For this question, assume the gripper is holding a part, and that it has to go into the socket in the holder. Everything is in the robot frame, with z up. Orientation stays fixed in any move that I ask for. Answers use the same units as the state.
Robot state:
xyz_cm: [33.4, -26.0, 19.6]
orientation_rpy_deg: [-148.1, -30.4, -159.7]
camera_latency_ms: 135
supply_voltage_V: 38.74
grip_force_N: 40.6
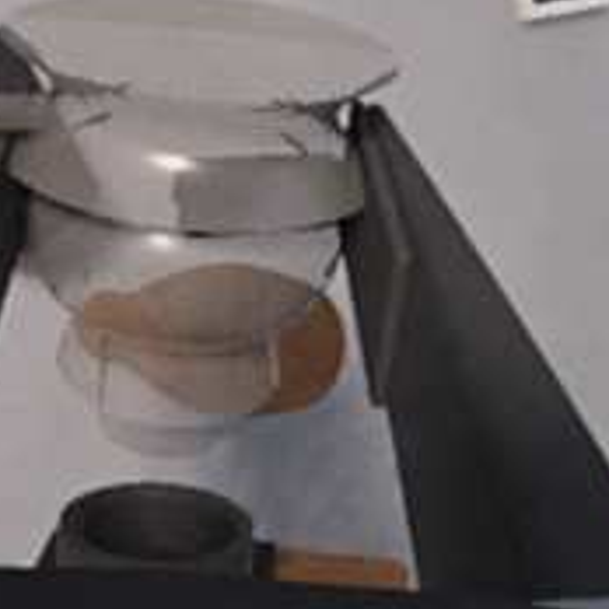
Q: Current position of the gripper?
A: [33.4, -26.0, 19.6]
